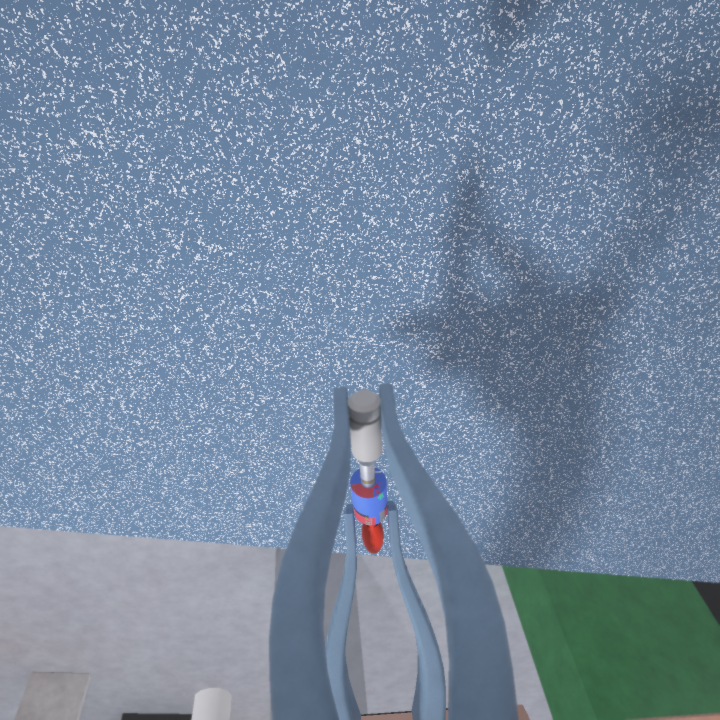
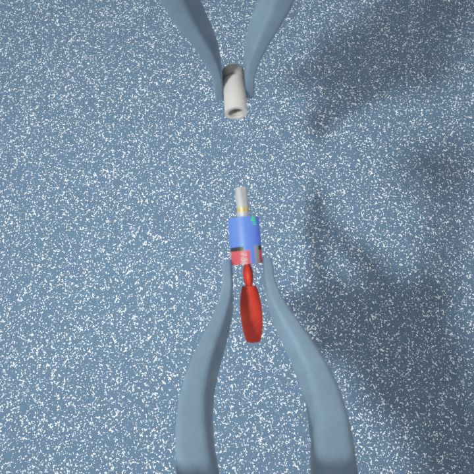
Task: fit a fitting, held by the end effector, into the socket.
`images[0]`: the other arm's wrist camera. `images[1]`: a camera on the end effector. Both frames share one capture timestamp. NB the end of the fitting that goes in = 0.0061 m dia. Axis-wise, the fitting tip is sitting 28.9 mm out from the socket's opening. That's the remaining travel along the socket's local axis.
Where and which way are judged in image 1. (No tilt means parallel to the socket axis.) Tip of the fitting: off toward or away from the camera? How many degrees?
Toward, 7.3°
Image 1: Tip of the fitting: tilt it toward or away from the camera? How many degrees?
Away, 7.3°
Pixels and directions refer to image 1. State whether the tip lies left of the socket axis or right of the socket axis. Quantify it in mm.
Left, 0.5 mm
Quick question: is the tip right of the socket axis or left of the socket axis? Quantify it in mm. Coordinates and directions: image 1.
Left, 0.5 mm
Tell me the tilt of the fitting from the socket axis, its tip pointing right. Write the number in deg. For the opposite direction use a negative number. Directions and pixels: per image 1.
-0.6
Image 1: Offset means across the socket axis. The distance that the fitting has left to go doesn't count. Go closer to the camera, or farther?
Closer.
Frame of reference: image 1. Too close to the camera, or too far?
Too far.
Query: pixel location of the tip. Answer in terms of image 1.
(366, 460)
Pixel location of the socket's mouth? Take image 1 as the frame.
(367, 450)
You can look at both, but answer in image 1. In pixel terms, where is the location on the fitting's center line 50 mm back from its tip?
(371, 521)
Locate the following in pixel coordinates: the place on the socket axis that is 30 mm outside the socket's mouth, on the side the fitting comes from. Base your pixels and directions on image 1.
(370, 505)
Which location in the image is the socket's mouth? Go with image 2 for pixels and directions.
(236, 113)
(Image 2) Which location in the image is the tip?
(240, 187)
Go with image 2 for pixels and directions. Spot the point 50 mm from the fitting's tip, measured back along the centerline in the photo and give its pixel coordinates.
(249, 286)
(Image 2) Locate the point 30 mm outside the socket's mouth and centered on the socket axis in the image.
(240, 173)
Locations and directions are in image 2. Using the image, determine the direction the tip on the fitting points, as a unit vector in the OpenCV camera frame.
[-0.08, -0.99, 0.09]
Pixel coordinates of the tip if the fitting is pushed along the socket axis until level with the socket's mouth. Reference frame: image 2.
(237, 136)
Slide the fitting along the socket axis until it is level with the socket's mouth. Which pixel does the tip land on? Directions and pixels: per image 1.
(363, 408)
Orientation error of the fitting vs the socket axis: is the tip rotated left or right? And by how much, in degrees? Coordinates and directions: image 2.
Left, 0.6°
